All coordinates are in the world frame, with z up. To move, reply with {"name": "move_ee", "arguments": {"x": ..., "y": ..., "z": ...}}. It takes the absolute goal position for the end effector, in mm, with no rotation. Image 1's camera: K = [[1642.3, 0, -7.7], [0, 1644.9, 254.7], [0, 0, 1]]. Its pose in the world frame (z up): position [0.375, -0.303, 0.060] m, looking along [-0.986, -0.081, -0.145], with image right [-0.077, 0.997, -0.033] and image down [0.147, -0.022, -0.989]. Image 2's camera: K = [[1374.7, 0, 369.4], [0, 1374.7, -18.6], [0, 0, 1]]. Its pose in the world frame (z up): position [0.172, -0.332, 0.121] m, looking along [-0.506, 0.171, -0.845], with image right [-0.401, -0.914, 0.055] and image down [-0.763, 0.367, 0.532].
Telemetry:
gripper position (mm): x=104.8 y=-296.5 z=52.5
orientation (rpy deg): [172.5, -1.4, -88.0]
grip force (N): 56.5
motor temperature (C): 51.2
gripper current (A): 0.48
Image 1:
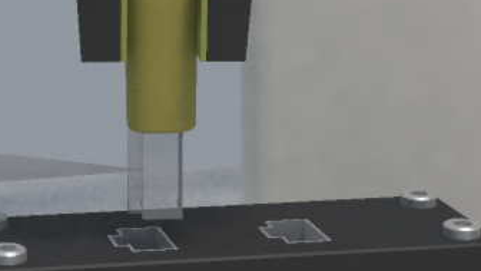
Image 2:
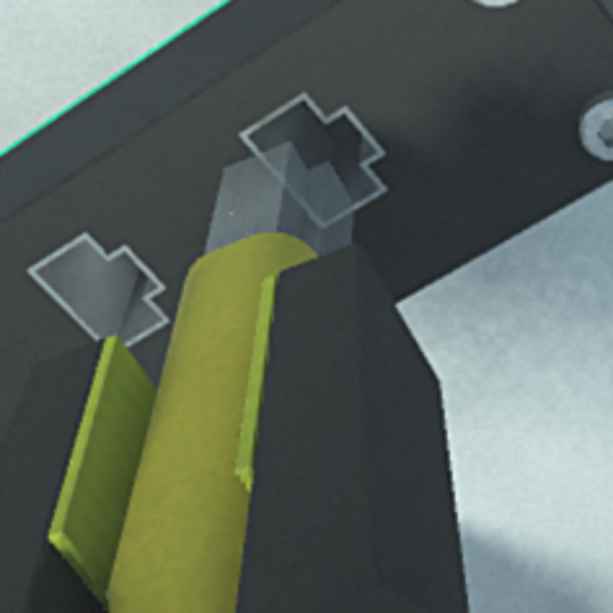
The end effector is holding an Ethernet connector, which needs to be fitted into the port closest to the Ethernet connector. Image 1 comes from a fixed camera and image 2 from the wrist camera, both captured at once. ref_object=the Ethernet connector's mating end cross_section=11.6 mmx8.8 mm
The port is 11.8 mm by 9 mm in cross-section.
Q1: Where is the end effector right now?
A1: x=104.8 y=-296.5 z=52.5

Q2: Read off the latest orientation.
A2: [172.5, -1.4, -88.0]
